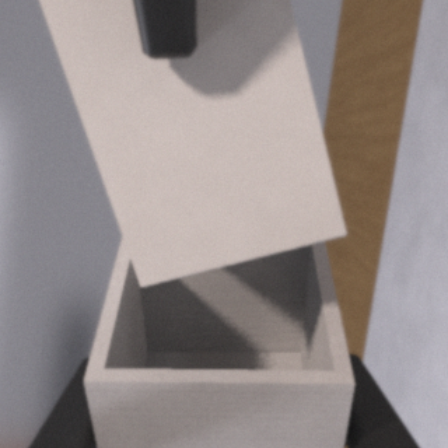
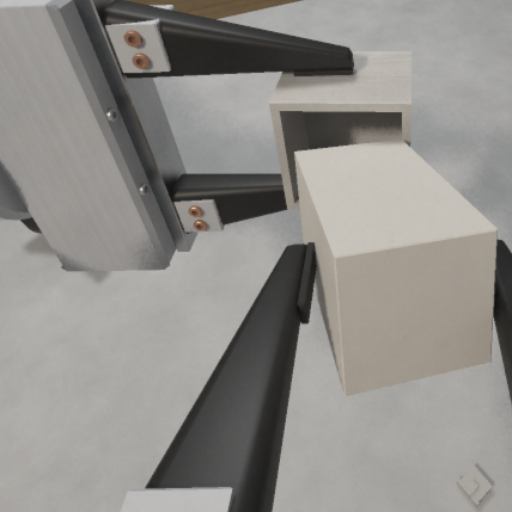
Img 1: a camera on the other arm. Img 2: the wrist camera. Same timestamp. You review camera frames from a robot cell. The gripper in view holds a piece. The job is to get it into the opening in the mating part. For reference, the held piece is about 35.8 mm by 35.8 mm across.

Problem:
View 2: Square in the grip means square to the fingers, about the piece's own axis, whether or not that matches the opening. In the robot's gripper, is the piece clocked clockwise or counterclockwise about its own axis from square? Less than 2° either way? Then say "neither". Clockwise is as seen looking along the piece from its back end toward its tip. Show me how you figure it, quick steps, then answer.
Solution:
Across its tip, its midline runs from (299, 202) to (402, 187)
Square in the fingers, that would run from (299, 202) to (402, 187)
So it's rolled about 0°
Answer: neither
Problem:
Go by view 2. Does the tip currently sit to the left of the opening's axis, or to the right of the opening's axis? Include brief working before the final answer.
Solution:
Tip at (352, 194), opening at (344, 161)
Gap along the axis ≈ 12.7 mm
Pushed straight in, it lands at (355, 172)
Its miss has a component of 12.7 px right
Scale that way ≈ 2.81 px/mm
Offset = 12.7 / 2.81 = 4.5 mm
Answer: Right
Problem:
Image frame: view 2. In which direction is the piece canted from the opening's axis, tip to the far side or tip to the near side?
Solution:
Far side
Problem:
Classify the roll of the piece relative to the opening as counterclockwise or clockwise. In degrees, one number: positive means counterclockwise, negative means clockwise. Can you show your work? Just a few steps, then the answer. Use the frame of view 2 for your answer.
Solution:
Across its tip, its midline runs from (299, 202) to (402, 187)
Matched to the opening, that would run from (299, 203) to (402, 187)
So it's rolled about 1° clockwise
Answer: -1
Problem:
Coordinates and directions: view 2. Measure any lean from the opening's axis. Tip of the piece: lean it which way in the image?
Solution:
Right
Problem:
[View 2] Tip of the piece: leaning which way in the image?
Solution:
Left
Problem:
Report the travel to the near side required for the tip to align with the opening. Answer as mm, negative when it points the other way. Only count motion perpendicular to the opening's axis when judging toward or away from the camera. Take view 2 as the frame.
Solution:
4.2
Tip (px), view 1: (245, 234)
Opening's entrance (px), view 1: (220, 296)
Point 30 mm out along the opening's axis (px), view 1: (218, 162)
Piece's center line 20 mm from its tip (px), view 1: (216, 133)
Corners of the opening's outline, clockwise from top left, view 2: (279, 111), (401, 112), (401, 205), (294, 203)
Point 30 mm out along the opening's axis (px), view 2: (334, 218)
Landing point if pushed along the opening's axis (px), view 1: (244, 285)
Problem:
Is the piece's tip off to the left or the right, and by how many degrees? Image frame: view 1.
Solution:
The right, 16°
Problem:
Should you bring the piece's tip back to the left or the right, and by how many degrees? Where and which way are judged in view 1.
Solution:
The left, 16°
